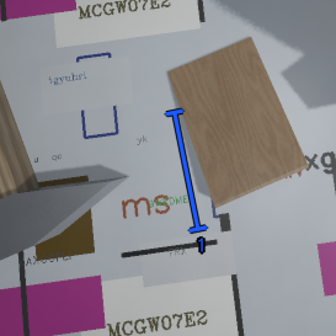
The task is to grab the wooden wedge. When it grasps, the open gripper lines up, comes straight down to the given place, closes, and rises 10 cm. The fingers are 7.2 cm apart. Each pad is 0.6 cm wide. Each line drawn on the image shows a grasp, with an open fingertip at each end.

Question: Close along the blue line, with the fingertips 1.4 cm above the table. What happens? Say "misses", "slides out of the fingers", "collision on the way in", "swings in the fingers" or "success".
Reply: misses
